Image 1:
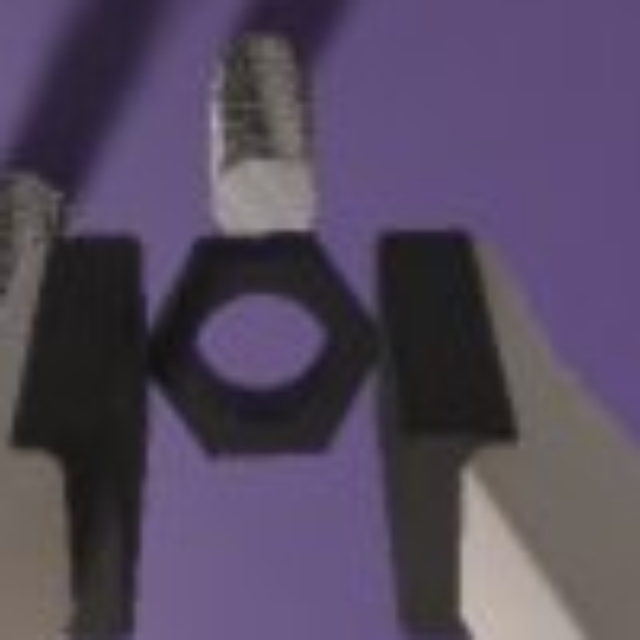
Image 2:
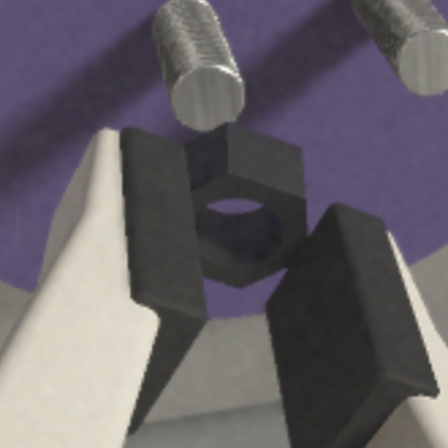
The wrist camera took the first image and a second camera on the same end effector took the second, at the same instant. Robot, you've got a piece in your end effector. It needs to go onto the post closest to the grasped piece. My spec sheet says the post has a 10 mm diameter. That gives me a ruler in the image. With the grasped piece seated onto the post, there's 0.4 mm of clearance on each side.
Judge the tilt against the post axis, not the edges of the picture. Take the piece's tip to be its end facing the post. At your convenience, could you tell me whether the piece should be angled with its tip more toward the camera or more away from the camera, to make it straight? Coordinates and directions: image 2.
Away

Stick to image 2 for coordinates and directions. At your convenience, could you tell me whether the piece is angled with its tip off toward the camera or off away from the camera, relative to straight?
Toward

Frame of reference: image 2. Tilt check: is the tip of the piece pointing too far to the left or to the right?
right

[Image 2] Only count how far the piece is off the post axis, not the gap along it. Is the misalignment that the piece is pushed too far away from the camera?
Yes
